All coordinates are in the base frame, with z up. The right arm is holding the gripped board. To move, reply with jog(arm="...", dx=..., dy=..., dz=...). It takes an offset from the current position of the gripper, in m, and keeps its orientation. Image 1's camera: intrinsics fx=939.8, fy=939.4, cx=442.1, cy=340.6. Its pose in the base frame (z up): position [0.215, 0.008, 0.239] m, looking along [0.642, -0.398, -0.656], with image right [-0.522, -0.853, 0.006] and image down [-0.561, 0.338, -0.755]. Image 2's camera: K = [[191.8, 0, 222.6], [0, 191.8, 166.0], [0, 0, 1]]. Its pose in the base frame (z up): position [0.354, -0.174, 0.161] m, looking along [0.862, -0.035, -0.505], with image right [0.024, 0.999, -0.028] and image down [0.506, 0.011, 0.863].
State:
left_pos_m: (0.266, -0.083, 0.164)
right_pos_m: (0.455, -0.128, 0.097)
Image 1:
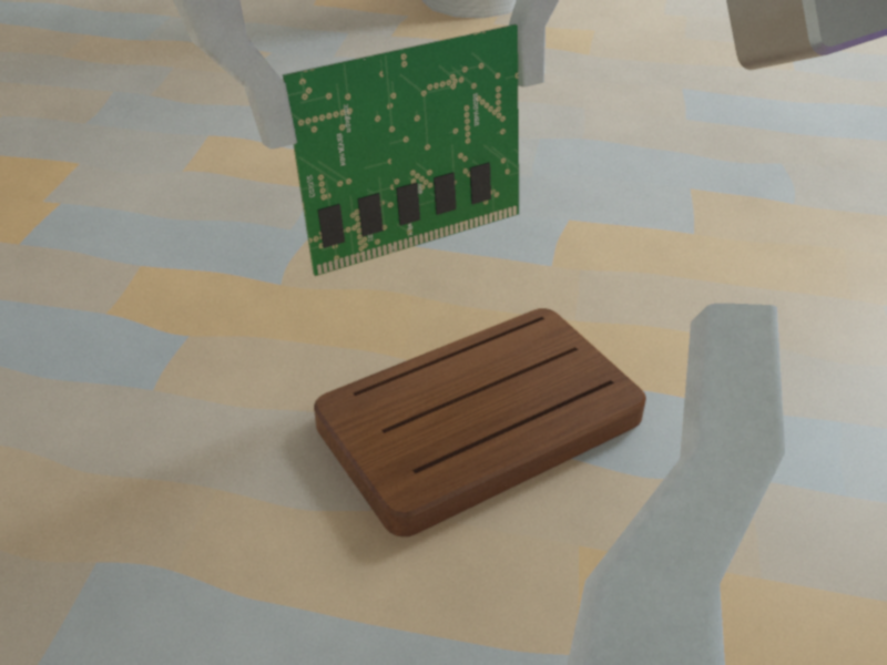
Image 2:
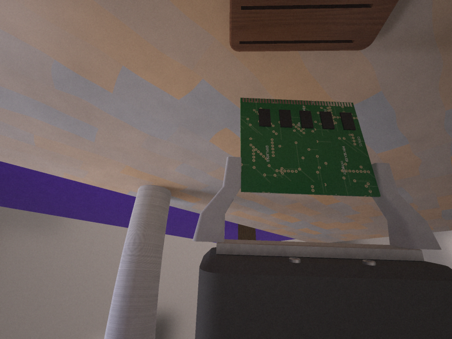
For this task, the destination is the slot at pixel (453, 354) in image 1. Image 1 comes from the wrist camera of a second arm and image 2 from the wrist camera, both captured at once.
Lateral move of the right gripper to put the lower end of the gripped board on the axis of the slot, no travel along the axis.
jog(arm="right", dx=-0.021, dy=-0.001, dz=0.000)
